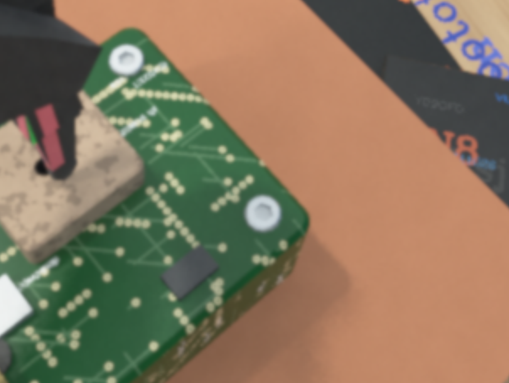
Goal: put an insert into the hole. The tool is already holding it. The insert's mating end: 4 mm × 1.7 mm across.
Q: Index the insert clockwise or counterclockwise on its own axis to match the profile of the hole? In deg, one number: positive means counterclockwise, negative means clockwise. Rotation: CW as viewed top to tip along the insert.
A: -1
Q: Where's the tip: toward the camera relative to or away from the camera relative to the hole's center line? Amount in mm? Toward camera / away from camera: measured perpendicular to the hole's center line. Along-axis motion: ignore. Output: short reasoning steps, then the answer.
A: Tip at (66, 176), hole at (51, 161)
Gap along the axis ≈ 0.6 mm
Pushed straight in, it lands at (66, 177)
Its miss has a component of 20.0 px toward the camera
Scale that way ≈ 7.16 px/mm
Offset = 20.0 / 7.16 = 2.8 mm
=> Toward, 2.8 mm
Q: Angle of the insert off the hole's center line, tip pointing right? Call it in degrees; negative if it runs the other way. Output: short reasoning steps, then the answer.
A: Tip at (66, 176)
10 mm back along its center line: (55, 140)
If it were straight, that would be at (58, 145)
The difference has a component of 2.3 px left
At about 8.56 px/mm, that's 2.3 / 8.56 = 0.3 mm
Its top leans asin(0.3 / 10) = 2° that way, so its tip points right
=> 2
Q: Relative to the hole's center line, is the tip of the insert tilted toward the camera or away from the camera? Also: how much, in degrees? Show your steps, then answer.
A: If it were straight, the insert would be seen about 22° from end-on
It's seen about 26° from end-on
Its top leans 26 - 22 = 4° away from the camera, so its tip points toward the camera
=> Toward, 4°
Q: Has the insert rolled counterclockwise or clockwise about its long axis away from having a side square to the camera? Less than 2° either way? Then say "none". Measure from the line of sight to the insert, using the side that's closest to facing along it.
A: Counterclockwise
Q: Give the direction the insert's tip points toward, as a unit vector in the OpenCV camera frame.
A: [-0.03, 0.55, 0.84]
